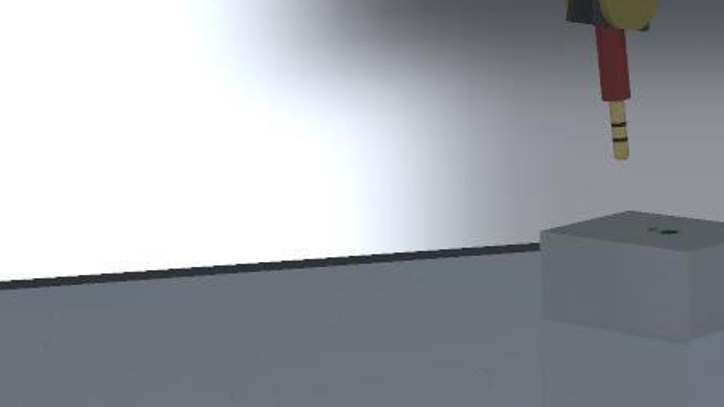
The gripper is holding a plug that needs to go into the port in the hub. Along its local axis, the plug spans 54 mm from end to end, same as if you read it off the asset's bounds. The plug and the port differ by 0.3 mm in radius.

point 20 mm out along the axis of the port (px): (667, 146)
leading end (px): (622, 159)
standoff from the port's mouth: 17.7 mm
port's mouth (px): (669, 232)
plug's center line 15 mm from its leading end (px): (616, 94)
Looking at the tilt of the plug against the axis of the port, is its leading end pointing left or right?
right
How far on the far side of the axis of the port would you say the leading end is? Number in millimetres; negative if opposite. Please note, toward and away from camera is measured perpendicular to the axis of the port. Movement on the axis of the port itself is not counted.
-2.4
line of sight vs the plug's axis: 79.4°
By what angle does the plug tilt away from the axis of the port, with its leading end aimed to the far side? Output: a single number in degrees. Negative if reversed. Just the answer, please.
+2.3
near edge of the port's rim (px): (669, 233)
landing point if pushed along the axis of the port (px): (623, 235)
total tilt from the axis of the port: 4.7°
